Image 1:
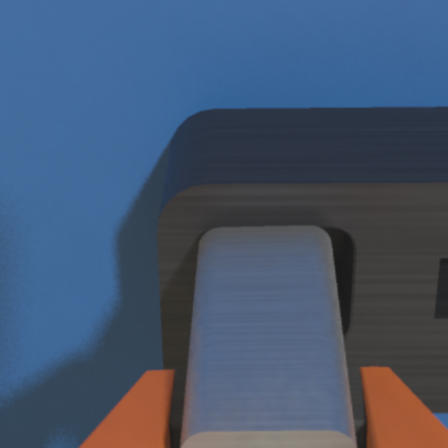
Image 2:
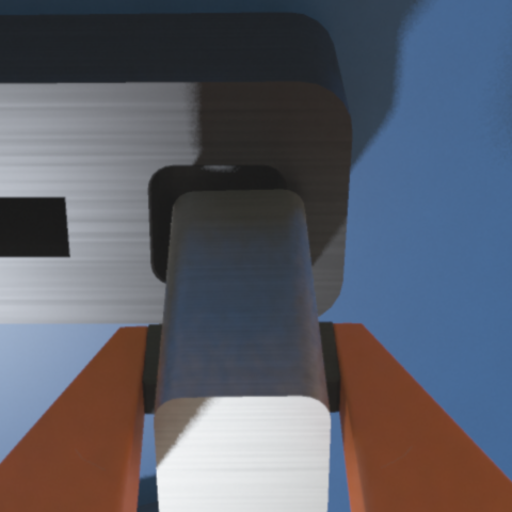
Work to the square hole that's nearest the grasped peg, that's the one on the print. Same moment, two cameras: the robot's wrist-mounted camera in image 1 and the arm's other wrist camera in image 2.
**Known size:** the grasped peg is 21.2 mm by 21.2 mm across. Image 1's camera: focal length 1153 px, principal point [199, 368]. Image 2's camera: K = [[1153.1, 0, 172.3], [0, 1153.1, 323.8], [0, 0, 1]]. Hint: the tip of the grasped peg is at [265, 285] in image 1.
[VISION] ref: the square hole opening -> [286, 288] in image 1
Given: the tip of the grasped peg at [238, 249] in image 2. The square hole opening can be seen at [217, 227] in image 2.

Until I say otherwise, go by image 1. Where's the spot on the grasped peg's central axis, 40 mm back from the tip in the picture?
[267, 427]

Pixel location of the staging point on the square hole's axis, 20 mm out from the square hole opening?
[289, 351]

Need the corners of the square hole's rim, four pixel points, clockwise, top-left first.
[220, 230], [355, 229], [349, 344], [222, 344]

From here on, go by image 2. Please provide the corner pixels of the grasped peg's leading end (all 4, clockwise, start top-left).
[171, 191], [305, 188], [303, 303], [177, 305]

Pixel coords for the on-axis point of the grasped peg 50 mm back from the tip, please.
[241, 438]

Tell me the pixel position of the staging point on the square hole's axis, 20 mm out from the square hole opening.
[216, 289]

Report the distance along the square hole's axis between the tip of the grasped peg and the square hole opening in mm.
3.1 mm

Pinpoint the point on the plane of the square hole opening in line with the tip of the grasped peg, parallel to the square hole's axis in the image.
[238, 239]

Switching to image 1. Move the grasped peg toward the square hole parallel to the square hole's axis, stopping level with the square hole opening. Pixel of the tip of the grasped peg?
[265, 276]

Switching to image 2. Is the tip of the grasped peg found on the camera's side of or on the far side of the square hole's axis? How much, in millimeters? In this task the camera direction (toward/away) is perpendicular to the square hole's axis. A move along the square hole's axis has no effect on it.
Far side, 2.4 mm

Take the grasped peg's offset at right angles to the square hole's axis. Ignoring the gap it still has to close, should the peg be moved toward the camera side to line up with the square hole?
Yes

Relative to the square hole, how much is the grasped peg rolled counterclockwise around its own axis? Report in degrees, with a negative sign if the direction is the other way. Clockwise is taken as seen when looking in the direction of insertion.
1

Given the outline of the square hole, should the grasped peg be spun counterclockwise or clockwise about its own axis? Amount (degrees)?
Clockwise, 1 degree

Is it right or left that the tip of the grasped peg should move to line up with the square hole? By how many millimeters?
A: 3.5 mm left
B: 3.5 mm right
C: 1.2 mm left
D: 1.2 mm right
A
